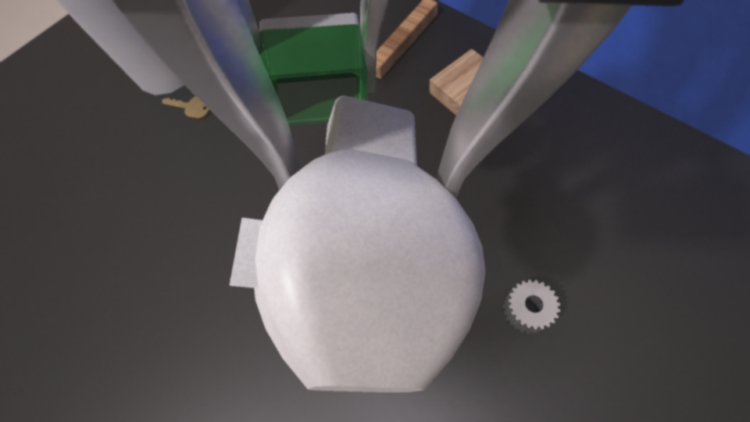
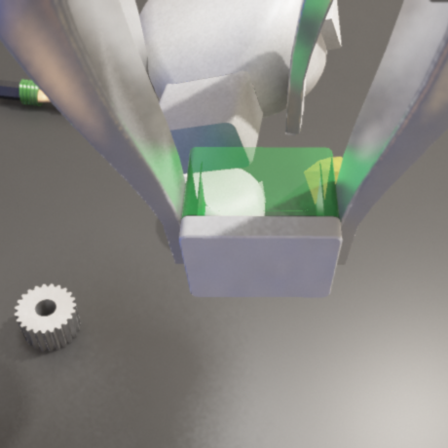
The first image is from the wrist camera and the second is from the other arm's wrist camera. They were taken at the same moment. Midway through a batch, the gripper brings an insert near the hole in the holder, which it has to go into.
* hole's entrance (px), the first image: [317, 99]
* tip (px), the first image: [370, 119]
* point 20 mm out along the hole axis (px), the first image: [322, 152]
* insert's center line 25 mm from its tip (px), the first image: [368, 192]
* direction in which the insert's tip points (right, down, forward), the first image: [0.01, -0.88, 0.47]
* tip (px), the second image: [199, 150]
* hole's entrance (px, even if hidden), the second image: [260, 183]
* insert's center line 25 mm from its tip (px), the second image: [219, 85]
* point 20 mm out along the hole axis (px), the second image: [261, 125]
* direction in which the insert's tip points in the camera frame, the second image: [-0.14, 0.82, -0.55]
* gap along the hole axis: 10 mm
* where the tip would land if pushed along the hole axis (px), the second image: [196, 181]
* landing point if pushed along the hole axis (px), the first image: [365, 93]
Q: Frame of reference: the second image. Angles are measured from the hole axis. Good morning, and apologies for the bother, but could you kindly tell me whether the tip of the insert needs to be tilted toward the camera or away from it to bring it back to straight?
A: Toward
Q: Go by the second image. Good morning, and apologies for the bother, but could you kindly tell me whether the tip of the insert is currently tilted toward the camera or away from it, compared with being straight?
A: Away
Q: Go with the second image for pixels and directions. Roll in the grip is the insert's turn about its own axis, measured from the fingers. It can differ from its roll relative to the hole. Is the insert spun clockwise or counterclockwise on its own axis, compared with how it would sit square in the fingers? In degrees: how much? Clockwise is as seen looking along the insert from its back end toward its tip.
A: 17° clockwise
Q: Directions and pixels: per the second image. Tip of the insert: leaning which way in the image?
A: Left
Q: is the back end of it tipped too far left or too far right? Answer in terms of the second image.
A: right
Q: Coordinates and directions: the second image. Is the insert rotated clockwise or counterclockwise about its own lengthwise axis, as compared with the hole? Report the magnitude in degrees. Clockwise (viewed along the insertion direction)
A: 17° clockwise
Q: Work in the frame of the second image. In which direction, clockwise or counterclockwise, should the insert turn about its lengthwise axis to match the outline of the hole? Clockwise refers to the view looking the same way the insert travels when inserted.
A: counterclockwise
